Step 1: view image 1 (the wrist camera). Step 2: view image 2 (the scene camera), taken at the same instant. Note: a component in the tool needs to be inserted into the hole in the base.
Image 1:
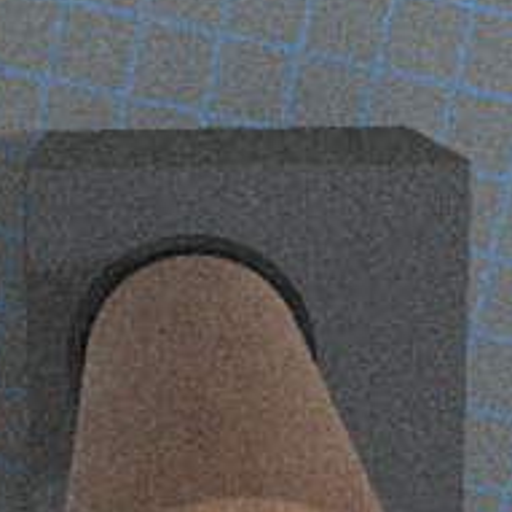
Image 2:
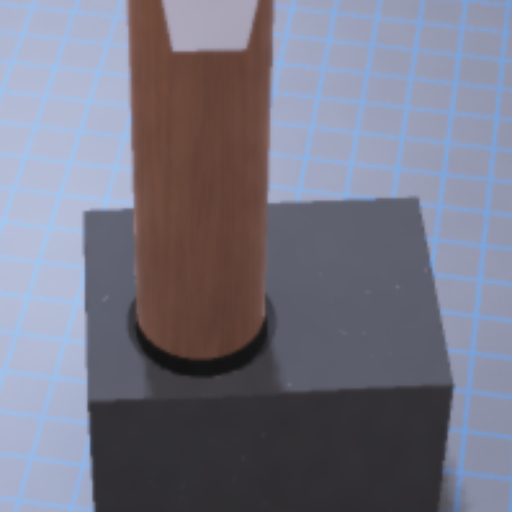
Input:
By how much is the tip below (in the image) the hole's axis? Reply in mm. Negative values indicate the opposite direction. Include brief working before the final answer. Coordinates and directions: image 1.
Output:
Tip at [194, 359], hole at [191, 358]
Gap along the axis ≈ 1.3 mm
Pushed straight in, it lands at [193, 357]
Its miss has a component of 1.6 px toward the top of the picture
Scale that way ≈ 6.87 px/mm
Offset = 1.6 / 6.87 = 0.2 mm
=> -0.2
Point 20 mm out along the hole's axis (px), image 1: [196, 392]
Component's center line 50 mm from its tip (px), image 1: [208, 457]
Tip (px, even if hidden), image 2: [200, 316]
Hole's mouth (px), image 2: [201, 321]
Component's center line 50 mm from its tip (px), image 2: [200, 164]
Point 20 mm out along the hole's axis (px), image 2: [201, 263]
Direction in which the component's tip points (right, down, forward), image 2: [-0.01, 0.73, 0.69]
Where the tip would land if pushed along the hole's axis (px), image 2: [200, 320]
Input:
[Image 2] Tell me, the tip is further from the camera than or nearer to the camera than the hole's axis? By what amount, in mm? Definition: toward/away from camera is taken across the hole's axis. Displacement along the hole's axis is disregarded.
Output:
Further, 0.3 mm
